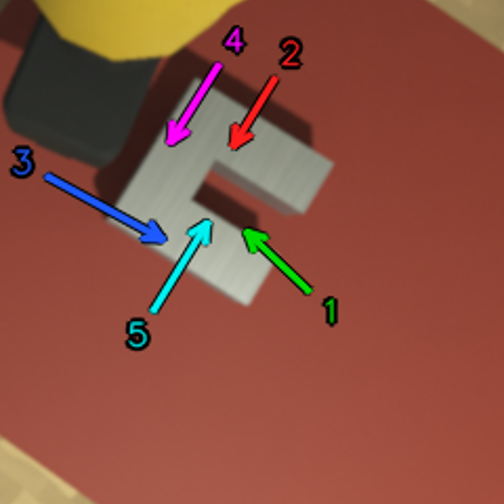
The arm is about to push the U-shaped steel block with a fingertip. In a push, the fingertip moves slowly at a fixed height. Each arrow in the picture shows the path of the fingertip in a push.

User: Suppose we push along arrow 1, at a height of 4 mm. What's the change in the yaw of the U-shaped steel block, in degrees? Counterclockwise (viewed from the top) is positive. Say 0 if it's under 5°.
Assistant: 0
